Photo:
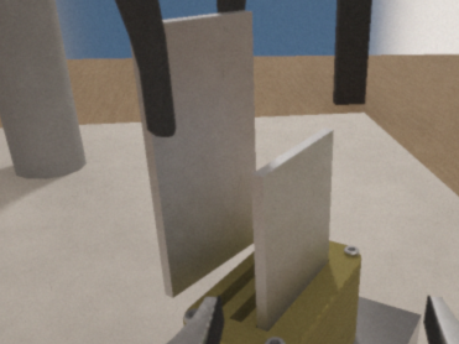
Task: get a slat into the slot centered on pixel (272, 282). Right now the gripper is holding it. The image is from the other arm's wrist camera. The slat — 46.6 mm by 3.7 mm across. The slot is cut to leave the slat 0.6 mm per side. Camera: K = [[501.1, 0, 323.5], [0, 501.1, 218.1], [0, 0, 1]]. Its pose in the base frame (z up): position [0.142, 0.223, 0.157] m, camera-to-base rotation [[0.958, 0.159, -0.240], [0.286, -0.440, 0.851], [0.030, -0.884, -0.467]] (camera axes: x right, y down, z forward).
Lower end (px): (215, 265)
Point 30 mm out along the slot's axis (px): (270, 208)
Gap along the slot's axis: 0.4 mm
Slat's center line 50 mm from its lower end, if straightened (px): (205, 138)

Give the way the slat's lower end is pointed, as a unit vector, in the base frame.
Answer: [-0.02, 0.01, -1.00]

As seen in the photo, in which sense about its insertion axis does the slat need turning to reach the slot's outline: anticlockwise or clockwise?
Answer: anticlockwise

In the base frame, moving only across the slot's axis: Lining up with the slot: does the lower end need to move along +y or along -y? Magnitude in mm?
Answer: -y, 2.8 mm

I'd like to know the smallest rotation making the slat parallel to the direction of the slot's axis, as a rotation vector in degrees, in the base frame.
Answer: [-1, -1, 0]

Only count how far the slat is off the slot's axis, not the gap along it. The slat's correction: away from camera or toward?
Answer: Toward the camera.

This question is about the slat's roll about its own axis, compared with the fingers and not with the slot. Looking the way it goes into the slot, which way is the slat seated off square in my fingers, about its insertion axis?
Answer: Clockwise

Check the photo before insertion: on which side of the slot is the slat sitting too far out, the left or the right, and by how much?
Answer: The left, 20.2 mm

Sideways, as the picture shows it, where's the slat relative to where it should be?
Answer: Too far left
